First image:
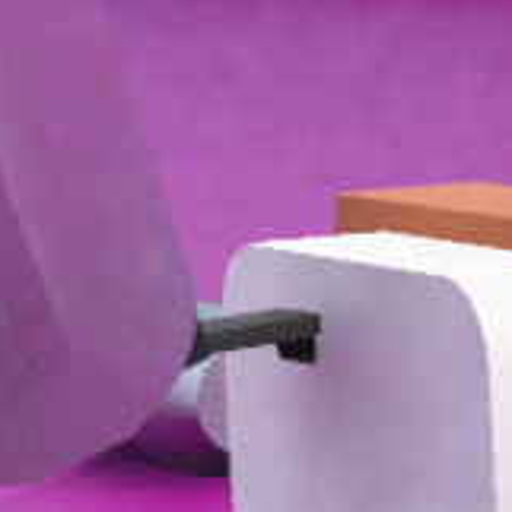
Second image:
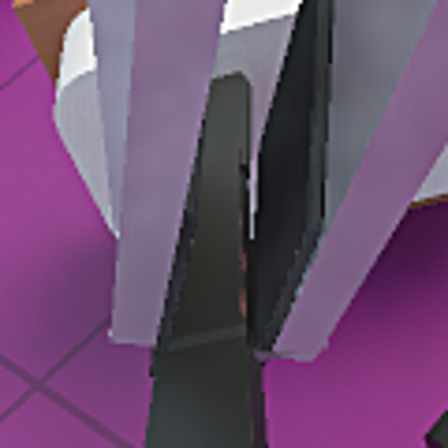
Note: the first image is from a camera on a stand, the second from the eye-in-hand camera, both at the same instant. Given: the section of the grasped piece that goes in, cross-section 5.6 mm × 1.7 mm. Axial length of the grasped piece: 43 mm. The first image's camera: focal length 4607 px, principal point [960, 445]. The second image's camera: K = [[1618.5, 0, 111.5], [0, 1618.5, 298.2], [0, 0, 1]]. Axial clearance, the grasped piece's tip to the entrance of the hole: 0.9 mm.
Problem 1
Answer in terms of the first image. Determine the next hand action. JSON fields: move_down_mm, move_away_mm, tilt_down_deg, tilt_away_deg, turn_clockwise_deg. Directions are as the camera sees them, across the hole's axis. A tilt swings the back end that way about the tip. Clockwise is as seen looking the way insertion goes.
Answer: {"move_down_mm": 1.6, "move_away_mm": 4.3, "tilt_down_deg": -3, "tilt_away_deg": -2, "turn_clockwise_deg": 1}

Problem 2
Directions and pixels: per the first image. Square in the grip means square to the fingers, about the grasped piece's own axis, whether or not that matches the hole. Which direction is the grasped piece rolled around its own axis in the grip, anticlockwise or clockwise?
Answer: Anticlockwise

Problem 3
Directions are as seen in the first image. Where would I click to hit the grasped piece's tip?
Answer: [307, 320]

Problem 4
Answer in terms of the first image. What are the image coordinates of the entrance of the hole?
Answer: [296, 345]

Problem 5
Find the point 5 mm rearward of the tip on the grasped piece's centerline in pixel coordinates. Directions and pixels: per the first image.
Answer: [239, 331]

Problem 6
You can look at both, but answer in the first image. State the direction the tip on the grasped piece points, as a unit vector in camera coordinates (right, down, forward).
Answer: [0.85, -0.16, 0.51]

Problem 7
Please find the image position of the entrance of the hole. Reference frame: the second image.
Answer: [185, 105]

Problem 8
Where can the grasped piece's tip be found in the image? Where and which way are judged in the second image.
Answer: [219, 82]

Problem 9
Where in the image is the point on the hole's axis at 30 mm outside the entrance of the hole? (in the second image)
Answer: [170, 348]

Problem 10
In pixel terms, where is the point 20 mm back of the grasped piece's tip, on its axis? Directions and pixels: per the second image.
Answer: [213, 248]

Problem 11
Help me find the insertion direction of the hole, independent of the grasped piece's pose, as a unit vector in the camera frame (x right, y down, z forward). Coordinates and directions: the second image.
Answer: [0.07, -0.71, 0.70]

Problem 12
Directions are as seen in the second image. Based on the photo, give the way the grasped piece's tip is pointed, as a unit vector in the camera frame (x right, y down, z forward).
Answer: [0.07, -0.75, 0.66]

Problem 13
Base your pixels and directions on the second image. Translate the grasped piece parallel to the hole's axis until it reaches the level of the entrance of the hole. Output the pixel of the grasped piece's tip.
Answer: [220, 76]

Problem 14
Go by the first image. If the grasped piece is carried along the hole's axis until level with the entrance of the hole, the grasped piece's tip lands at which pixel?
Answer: [320, 319]
